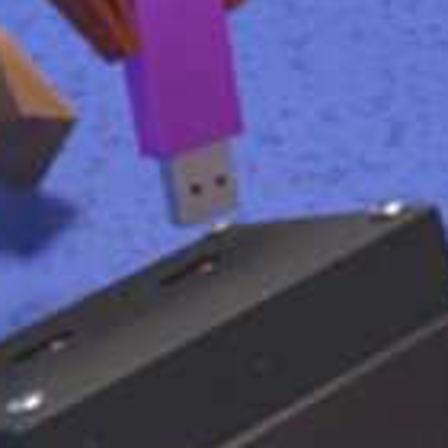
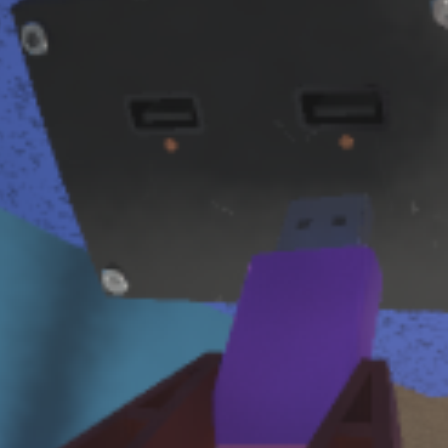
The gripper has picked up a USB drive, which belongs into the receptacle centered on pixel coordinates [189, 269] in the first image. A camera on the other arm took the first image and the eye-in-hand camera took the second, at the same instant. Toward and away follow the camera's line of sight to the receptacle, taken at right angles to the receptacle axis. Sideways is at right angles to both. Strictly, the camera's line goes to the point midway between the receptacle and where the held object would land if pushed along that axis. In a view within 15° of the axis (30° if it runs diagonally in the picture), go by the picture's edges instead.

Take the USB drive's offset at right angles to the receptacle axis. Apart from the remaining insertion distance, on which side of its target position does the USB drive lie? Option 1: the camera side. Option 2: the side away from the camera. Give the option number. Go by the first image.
1
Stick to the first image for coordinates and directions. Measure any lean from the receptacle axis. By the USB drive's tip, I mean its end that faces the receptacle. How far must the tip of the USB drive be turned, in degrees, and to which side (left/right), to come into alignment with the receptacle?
9.9 degrees, right
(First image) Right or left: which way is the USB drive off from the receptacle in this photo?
It's off to the right.
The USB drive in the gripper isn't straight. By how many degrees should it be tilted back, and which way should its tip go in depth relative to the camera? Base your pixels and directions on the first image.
4.6°, tip toward the camera
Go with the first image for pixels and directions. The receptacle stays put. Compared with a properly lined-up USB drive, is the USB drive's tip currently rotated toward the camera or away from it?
The tip is rotated 4.6° away from the camera.
